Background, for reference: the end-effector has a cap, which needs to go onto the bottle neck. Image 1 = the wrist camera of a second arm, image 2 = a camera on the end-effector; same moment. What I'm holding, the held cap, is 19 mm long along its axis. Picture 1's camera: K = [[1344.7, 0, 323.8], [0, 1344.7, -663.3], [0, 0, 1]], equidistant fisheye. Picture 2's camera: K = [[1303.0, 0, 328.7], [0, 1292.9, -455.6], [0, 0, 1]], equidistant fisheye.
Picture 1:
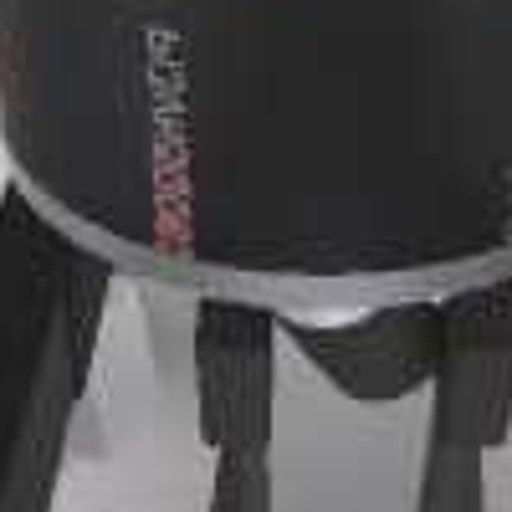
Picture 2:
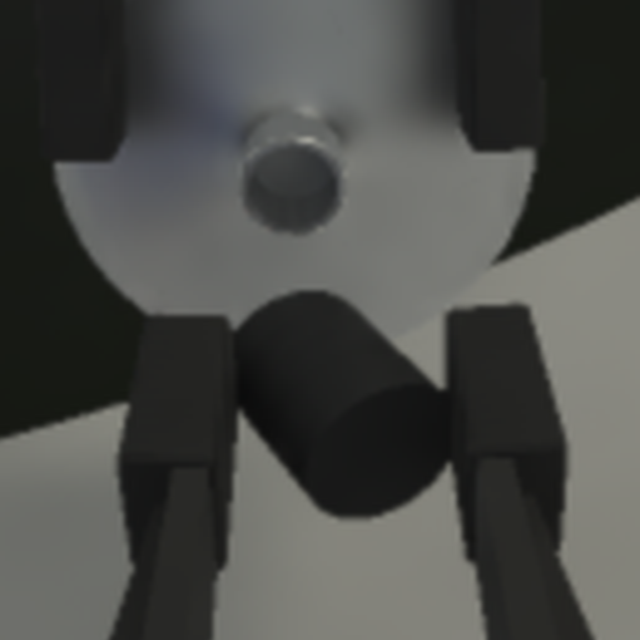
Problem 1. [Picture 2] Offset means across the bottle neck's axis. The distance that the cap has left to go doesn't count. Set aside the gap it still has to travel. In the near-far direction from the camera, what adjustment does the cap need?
Move it nearer the camera.

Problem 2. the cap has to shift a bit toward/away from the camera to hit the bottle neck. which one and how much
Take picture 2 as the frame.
toward, 15.8 mm

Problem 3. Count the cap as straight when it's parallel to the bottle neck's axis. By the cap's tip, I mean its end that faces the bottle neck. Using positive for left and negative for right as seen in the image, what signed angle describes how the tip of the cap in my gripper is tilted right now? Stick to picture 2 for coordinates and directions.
26°

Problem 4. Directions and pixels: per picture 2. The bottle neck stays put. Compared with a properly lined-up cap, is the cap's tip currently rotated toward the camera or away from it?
The tip is rotated 12° toward the camera.

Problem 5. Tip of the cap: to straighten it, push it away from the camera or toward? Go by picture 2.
Away
